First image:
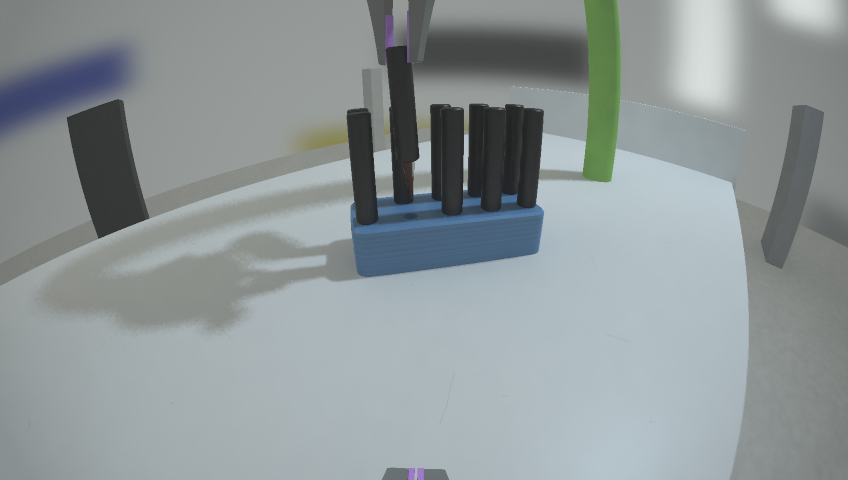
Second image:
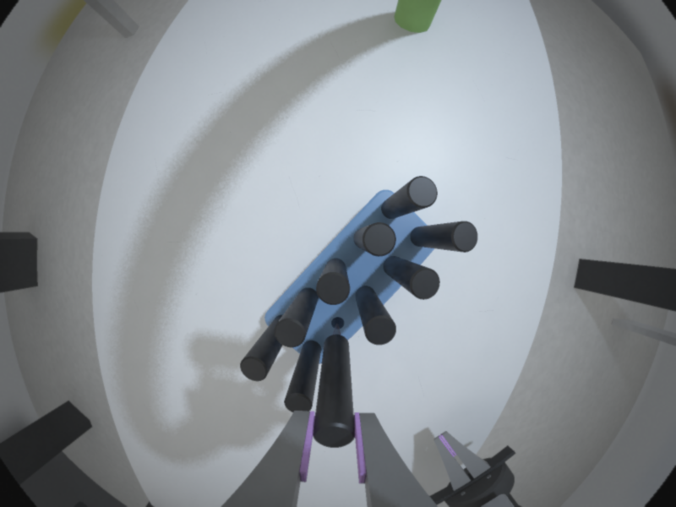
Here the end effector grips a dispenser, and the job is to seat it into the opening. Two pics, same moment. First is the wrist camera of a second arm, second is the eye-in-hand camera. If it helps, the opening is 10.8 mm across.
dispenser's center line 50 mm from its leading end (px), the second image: [336, 360]
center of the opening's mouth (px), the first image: [410, 216]
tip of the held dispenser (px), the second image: [337, 325]
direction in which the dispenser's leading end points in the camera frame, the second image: [0.00, -0.10, 0.99]
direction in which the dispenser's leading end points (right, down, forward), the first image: [0.07, 0.85, 0.52]

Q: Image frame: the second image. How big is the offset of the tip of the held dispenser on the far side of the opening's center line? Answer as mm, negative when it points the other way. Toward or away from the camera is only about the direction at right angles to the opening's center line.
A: -2.8

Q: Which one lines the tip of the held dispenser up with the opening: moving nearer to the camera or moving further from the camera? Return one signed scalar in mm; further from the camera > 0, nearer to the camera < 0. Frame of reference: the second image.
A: 2.8
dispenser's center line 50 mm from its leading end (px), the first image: [405, 132]
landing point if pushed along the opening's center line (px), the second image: [337, 319]
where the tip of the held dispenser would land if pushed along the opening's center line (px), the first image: [412, 214]

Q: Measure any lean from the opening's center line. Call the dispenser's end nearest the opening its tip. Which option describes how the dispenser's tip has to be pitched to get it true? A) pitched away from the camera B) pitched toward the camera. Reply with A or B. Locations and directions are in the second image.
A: A

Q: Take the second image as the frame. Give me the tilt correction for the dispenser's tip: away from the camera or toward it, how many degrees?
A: Away from the camera, 5°
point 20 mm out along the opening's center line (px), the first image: [409, 190]
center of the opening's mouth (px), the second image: [337, 323]
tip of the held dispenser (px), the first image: [411, 199]
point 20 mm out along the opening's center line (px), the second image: [337, 332]

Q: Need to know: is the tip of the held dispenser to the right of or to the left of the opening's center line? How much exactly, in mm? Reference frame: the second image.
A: left, 0.5 mm
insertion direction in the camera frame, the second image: [0.00, -0.02, 1.00]
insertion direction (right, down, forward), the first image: [0.02, 0.89, 0.46]

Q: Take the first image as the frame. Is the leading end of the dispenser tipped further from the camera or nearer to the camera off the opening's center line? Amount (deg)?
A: further, 4°

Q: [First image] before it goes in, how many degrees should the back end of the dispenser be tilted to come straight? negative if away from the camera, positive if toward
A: -4°
